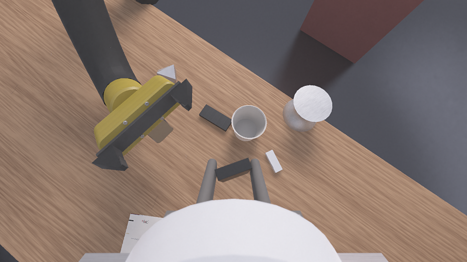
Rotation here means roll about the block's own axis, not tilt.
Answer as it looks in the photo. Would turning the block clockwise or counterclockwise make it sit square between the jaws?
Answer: Clockwise
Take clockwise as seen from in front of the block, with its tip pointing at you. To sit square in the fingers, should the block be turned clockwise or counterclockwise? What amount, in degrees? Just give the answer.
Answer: 20° counterclockwise
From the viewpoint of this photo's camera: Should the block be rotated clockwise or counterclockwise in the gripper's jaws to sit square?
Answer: Clockwise
